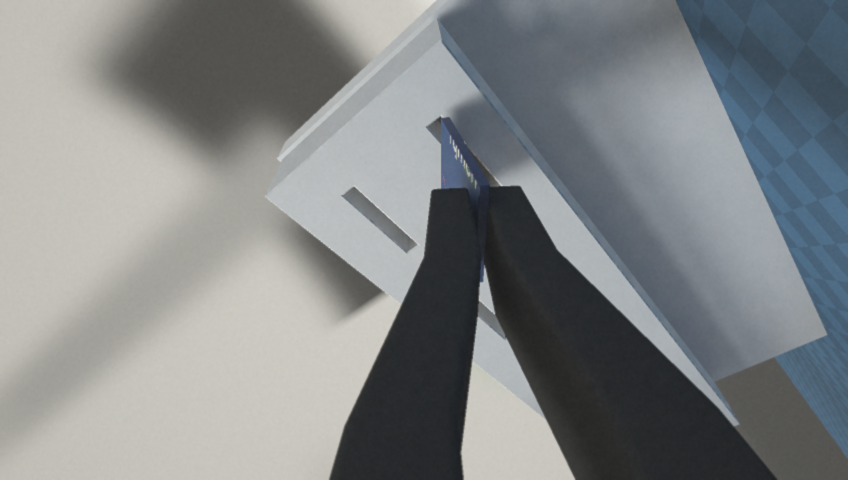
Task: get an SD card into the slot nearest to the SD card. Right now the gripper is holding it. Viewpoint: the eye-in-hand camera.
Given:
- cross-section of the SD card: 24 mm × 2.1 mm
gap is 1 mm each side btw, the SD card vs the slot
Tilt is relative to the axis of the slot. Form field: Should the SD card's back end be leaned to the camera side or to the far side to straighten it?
The back end should be leaned 2° to the camera side.

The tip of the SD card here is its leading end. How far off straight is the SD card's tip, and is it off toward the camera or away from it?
2°, toward the camera

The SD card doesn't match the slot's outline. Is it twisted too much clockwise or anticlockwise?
clockwise

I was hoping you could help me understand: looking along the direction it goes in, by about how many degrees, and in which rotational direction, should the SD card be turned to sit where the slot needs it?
39° counterclockwise

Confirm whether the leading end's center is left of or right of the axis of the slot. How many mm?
Left, 5.5 mm

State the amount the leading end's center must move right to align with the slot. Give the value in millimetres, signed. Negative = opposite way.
5.5

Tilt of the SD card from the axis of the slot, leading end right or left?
Left

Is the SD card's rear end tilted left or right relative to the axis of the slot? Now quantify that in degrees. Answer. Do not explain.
Right, 9 deg
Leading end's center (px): (444, 162)
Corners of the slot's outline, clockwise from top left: (427, 127), (440, 116), (501, 187), (489, 196)
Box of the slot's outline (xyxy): [427, 116, 501, 196]
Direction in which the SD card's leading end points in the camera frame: [-0.19, -0.60, 0.78]
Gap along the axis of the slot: 1.9 mm
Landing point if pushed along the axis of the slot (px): (444, 159)
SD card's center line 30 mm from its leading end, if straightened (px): (454, 233)
